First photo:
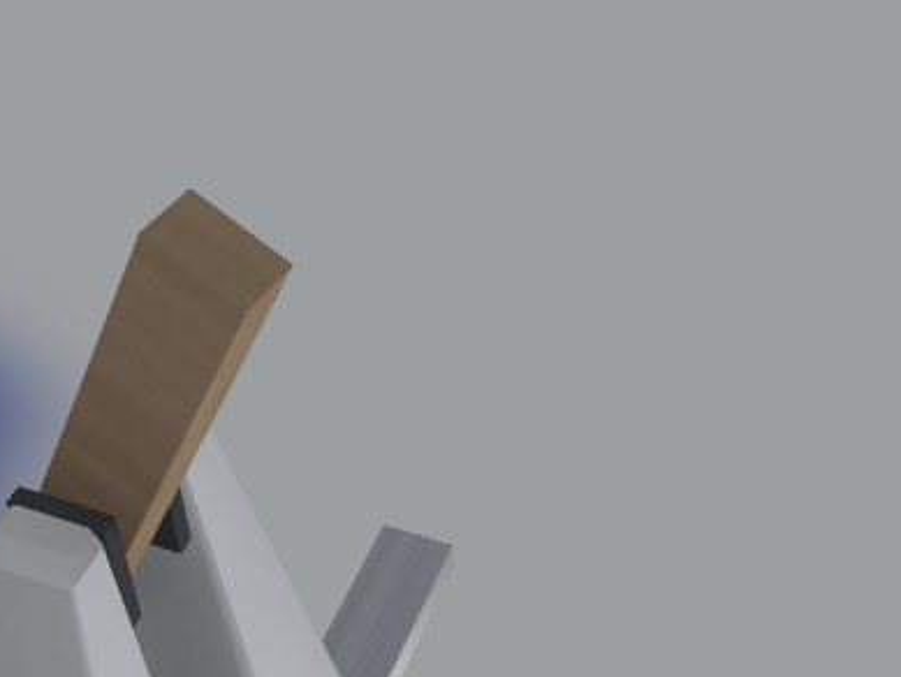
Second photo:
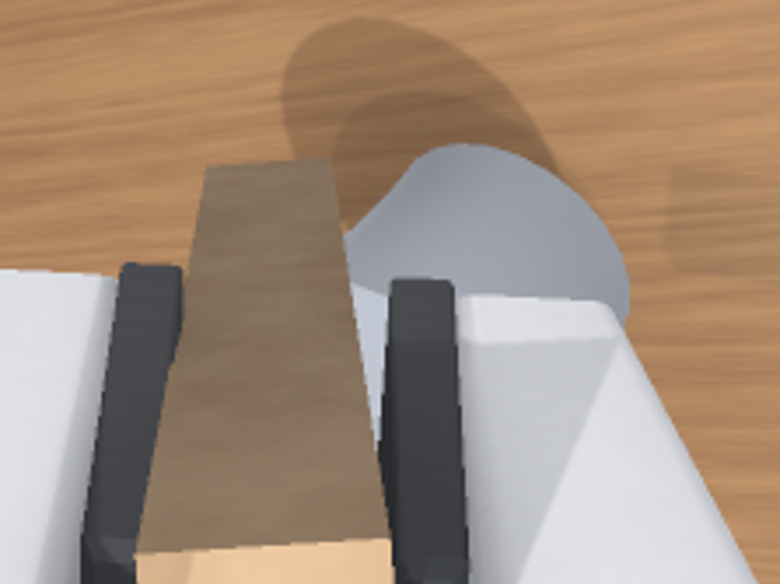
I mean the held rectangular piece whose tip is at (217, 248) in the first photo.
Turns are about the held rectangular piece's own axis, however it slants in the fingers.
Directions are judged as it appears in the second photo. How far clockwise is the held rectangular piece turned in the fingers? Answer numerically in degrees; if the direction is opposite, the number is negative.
-7
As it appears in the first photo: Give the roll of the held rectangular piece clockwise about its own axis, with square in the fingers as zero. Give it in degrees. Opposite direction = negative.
+7
